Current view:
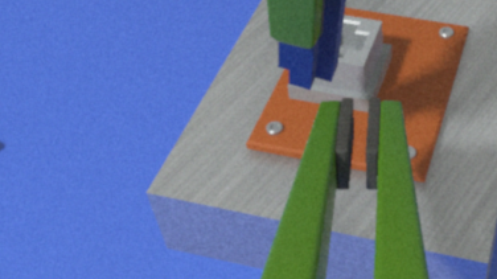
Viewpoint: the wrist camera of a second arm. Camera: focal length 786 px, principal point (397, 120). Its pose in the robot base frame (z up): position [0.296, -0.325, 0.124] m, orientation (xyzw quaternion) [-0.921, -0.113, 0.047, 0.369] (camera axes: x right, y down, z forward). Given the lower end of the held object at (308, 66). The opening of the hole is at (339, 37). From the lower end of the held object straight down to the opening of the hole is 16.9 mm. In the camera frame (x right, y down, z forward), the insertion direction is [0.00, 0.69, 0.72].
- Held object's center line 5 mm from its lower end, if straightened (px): (305, 48)

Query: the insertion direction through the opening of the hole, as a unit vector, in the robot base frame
[0.00, 0.00, -1.00]

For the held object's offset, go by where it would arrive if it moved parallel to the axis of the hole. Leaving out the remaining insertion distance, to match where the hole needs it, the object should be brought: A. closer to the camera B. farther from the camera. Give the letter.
B

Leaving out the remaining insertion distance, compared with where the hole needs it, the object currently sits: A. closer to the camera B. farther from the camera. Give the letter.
A

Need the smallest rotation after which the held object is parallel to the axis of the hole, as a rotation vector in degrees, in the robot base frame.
[-7, -10, 0]

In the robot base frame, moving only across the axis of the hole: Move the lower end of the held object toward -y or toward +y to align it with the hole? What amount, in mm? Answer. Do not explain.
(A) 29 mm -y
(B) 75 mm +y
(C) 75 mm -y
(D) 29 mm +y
D

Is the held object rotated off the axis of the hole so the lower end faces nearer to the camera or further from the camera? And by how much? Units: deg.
10° further

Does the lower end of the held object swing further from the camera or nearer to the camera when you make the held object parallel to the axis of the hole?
Nearer
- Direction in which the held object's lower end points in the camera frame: [-0.14, 0.56, 0.82]

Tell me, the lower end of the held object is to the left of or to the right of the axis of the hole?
Left

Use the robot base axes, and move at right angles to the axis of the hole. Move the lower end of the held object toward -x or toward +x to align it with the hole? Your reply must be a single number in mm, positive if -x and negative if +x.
3
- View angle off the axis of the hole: 50°
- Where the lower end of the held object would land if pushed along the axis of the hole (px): (314, 121)

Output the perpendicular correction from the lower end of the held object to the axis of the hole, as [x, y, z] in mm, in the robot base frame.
[-3.2, 29.3, 0.0]

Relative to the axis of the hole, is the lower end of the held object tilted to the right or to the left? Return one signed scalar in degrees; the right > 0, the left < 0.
-7

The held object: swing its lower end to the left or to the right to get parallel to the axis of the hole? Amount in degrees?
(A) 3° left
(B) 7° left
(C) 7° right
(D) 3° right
C

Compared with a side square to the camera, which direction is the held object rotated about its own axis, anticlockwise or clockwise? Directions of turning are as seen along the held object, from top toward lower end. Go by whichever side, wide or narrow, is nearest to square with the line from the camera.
Clockwise

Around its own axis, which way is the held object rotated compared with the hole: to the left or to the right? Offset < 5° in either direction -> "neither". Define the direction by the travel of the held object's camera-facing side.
neither

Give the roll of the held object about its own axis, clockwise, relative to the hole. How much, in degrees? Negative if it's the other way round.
-1
